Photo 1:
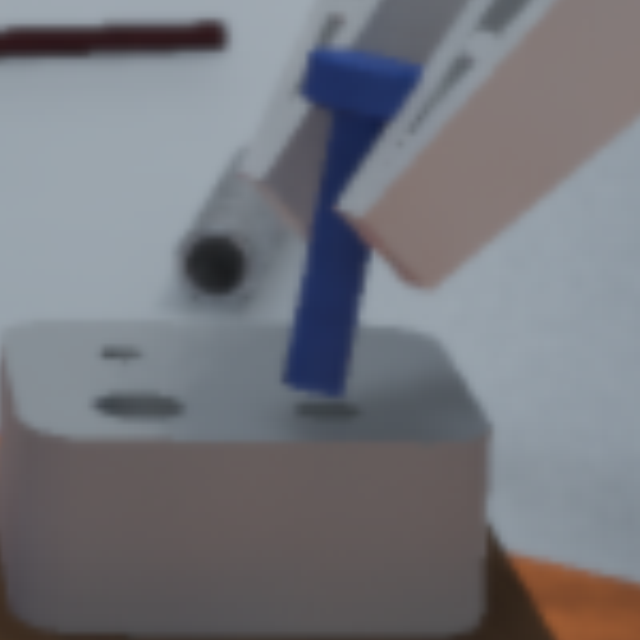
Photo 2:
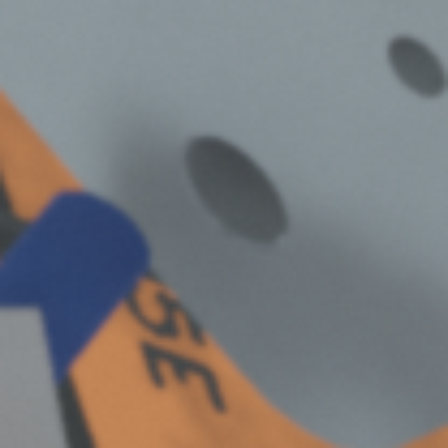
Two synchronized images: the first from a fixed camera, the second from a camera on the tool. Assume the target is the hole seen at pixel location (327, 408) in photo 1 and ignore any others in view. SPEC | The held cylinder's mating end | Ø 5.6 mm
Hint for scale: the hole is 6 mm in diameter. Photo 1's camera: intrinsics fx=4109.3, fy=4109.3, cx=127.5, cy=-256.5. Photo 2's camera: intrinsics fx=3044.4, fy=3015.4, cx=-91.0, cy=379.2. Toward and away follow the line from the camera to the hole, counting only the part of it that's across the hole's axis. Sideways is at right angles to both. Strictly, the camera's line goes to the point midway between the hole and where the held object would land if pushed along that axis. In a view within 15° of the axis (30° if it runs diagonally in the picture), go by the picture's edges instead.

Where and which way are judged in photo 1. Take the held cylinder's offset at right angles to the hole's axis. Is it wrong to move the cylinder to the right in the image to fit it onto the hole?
No
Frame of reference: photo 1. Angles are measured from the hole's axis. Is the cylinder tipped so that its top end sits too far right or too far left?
right
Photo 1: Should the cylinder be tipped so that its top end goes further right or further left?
left
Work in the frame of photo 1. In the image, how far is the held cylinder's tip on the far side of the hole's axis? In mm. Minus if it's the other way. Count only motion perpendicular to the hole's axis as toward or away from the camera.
-5.9
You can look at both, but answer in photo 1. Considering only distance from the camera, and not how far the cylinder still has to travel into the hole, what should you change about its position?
Move it farther from the camera
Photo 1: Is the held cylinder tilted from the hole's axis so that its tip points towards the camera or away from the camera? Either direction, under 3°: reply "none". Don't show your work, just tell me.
towards
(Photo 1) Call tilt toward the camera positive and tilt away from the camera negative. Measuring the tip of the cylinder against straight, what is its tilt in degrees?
+6°
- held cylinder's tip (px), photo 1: [312, 387]
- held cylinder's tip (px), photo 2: [99, 234]
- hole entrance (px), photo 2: [232, 193]
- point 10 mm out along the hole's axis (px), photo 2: [85, 321]
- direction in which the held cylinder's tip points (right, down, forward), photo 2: [0.55, -0.69, 0.47]
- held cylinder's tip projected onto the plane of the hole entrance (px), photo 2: [149, 191]
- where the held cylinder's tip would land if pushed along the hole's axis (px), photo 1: [310, 426]
